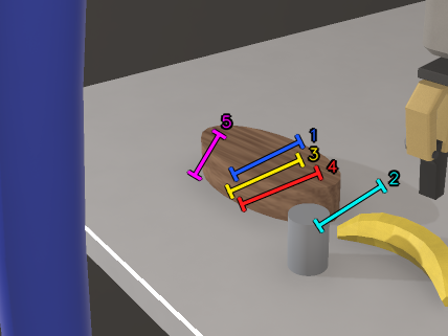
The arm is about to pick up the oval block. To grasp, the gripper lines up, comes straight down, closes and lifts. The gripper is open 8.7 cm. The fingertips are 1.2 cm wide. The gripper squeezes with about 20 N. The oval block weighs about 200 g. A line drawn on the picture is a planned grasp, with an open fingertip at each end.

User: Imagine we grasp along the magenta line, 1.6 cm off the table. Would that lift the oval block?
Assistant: No.
